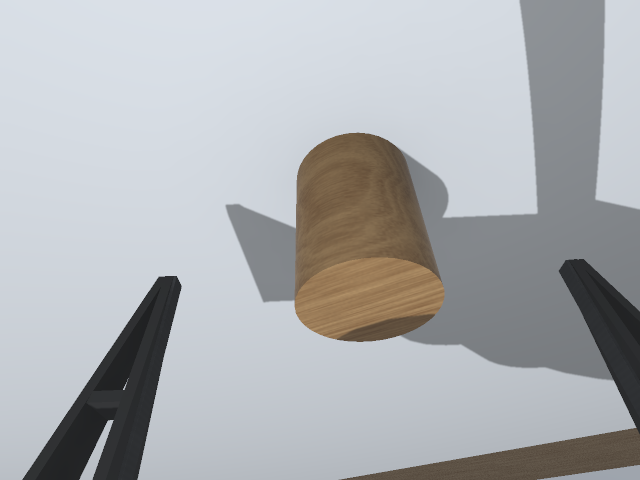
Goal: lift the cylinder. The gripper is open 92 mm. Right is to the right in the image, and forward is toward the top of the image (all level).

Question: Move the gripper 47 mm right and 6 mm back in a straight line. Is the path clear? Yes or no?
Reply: No
